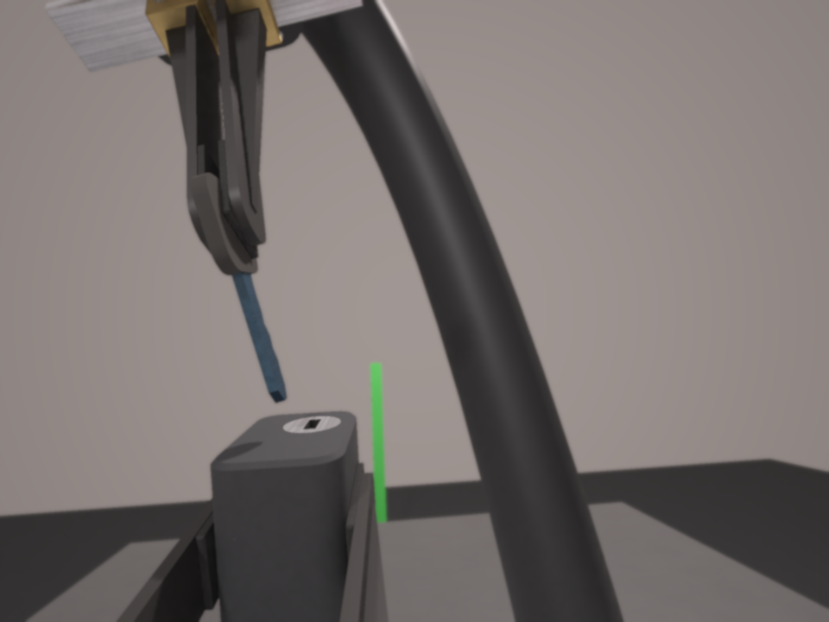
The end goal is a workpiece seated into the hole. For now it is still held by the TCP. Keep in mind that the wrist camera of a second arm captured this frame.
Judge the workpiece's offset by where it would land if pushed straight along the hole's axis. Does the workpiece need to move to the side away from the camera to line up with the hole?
Yes
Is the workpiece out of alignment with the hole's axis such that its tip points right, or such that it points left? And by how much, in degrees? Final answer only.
Right, 13 degrees
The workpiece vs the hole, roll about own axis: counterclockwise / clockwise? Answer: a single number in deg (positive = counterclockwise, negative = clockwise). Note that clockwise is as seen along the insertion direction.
2
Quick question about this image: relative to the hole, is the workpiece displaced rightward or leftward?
It's displaced leftward.
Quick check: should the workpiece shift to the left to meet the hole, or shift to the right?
It should shift to the right.
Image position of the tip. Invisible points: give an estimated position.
[281, 400]
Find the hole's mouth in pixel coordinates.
[312, 424]
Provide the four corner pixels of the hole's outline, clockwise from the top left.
[309, 419], [321, 419], [315, 428], [302, 429]
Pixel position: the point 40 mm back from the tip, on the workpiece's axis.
[226, 225]
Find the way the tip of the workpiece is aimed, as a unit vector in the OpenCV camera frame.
[0.28, 0.96, 0.06]
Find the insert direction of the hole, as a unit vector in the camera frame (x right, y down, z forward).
[0.05, 1.00, 0.03]
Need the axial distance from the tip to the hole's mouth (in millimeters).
7.3 mm
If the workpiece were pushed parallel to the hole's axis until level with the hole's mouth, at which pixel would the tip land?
[283, 433]
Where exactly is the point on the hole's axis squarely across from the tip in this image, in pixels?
[310, 393]
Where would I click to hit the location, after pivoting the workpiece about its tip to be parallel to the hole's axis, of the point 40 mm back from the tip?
[270, 219]
